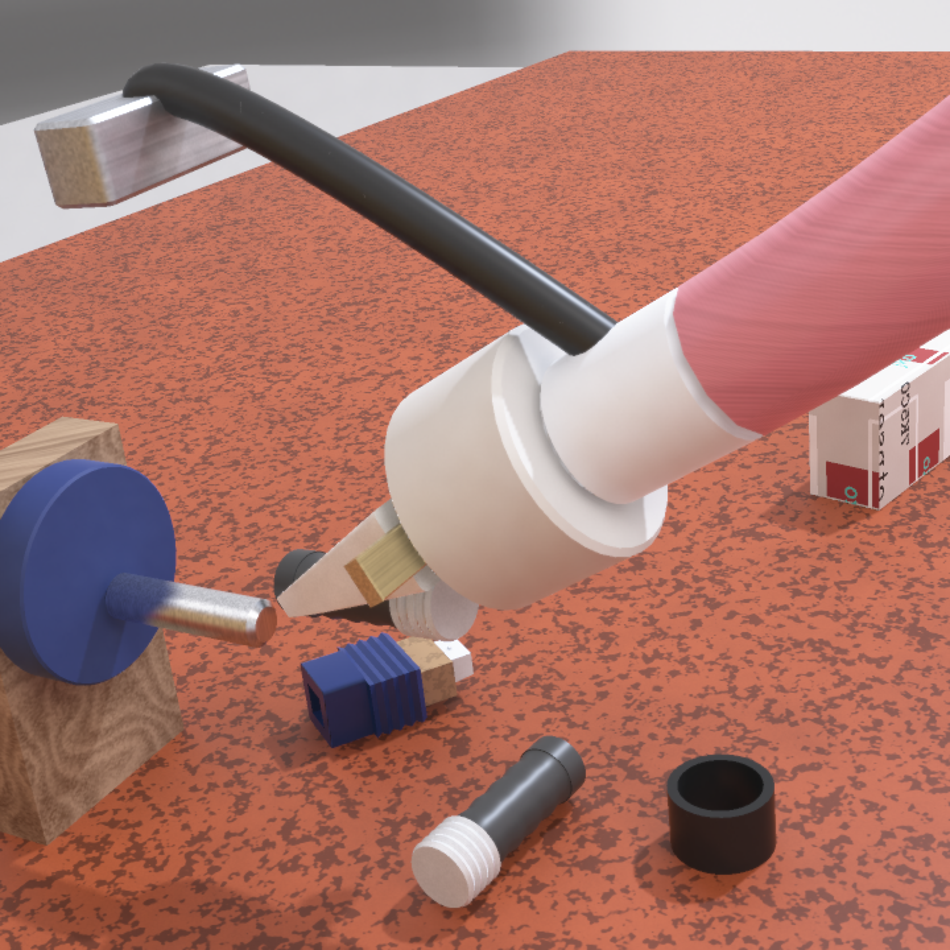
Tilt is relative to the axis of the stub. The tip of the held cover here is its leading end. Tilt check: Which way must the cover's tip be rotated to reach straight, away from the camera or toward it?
The tip must be rotated 12° toward the camera.

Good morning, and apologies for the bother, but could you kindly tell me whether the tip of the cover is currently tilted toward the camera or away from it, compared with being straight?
Away

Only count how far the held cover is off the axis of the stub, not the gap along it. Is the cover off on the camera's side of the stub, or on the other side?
the other side

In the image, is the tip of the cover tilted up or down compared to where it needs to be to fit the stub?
down

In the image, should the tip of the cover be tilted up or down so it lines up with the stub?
up

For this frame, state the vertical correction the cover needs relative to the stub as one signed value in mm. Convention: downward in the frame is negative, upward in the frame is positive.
-15 mm

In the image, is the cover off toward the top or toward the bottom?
Top

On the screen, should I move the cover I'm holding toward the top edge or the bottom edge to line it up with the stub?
bottom
